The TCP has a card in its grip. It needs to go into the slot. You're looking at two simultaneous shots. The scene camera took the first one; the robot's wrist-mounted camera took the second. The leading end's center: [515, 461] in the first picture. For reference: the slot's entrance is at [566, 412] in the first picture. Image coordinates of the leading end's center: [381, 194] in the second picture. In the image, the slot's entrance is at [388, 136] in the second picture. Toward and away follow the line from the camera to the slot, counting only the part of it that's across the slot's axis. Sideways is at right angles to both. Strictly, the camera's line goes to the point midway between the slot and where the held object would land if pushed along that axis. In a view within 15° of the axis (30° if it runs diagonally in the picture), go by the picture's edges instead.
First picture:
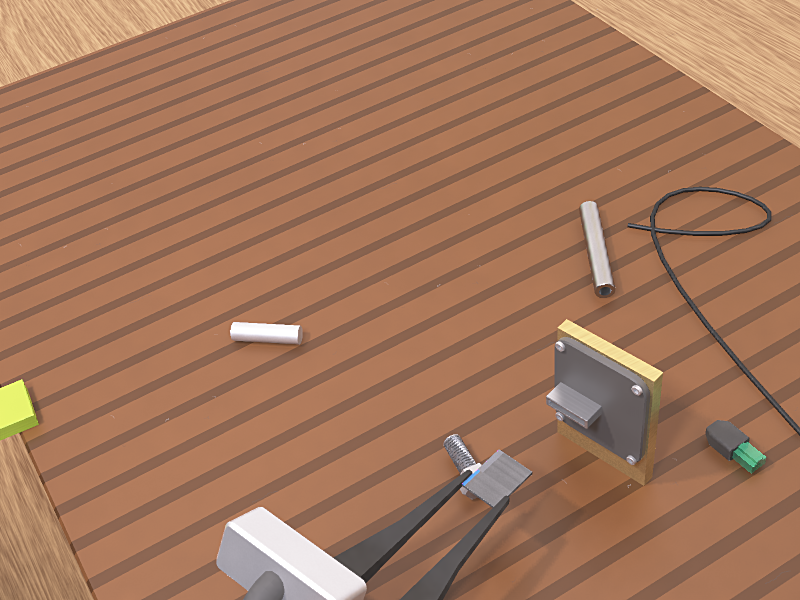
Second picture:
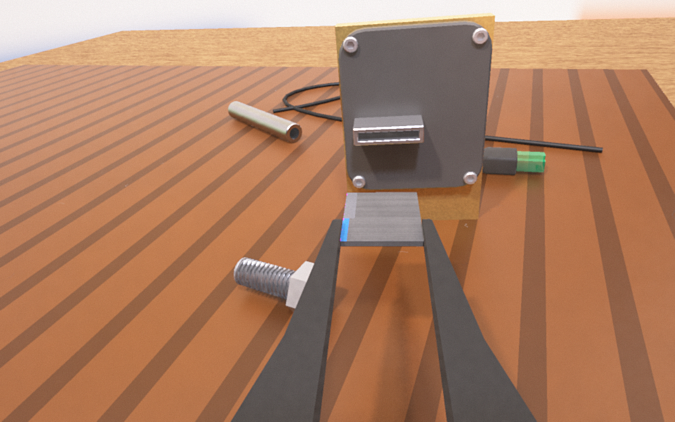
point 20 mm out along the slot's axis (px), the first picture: [544, 434]
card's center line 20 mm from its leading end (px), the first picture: [492, 483]
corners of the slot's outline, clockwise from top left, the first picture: [548, 399], [584, 421], [584, 425], [548, 403]
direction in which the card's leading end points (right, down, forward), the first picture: [0.69, -0.53, 0.50]
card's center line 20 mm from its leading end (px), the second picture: [381, 223]
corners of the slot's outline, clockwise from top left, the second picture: [357, 133], [419, 130], [419, 139], [357, 141]
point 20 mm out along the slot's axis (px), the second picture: [389, 155]
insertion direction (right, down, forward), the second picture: [0.08, -0.50, 0.86]
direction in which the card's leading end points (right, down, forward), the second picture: [0.08, -0.47, 0.88]
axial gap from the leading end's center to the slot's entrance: 42.0 mm
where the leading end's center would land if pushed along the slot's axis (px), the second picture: [381, 148]
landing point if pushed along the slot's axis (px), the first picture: [561, 415]

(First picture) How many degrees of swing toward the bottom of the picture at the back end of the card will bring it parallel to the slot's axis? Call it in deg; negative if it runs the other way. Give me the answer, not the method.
1

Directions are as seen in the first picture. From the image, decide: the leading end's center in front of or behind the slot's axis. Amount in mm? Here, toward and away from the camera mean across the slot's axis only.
6.0 mm behind
